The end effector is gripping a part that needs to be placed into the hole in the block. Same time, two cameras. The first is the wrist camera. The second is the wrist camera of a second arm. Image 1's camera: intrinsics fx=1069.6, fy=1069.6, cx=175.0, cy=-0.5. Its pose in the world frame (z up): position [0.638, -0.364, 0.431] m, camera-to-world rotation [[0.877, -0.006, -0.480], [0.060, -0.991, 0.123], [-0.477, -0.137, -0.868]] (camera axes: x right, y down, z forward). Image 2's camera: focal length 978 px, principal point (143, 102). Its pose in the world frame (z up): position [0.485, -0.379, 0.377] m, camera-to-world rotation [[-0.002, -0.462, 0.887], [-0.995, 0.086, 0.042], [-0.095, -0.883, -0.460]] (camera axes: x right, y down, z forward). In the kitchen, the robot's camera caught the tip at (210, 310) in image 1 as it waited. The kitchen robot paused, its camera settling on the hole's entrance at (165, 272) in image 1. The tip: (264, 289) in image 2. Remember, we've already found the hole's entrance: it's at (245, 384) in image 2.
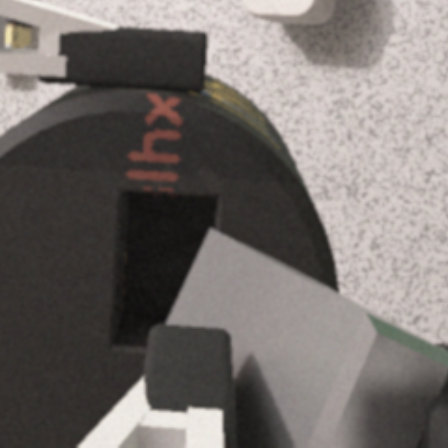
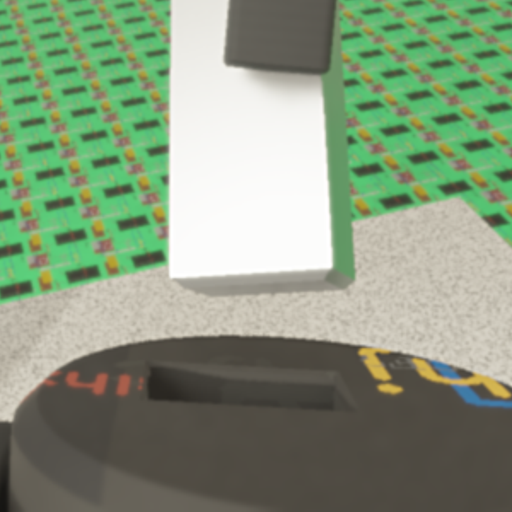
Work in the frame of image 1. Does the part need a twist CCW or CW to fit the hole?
It needs a 24° twist CCW.

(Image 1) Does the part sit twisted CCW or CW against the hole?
It sits twisted 24° CW.

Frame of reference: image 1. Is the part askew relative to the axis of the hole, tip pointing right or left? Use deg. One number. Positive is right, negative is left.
-20

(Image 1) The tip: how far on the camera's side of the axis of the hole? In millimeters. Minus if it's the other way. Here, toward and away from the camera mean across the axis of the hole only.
-1.8

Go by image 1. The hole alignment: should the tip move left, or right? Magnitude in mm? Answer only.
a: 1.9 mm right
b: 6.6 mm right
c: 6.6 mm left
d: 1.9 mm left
c

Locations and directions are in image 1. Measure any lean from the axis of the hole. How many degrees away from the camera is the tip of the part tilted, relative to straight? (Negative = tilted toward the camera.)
4°

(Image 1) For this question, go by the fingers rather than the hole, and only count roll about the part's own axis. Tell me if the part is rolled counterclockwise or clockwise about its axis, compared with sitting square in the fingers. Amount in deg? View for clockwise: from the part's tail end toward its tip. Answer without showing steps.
clockwise, 23°
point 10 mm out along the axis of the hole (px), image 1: (161, 292)
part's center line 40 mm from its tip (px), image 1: (356, 421)
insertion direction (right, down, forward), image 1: [0.04, -0.01, 1.00]
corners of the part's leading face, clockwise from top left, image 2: (184, 288), (323, 279), (343, 290), (211, 297)
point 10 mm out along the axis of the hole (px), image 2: (249, 293)
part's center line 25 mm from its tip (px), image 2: (258, 85)
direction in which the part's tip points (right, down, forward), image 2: [-0.01, 0.95, -0.33]
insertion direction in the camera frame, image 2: [-0.04, 1.00, 0.02]
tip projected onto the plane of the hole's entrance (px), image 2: (260, 368)
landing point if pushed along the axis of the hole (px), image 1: (211, 290)

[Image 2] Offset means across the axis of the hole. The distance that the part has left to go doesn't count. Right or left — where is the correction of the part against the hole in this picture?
Left

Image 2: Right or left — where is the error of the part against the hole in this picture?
Right
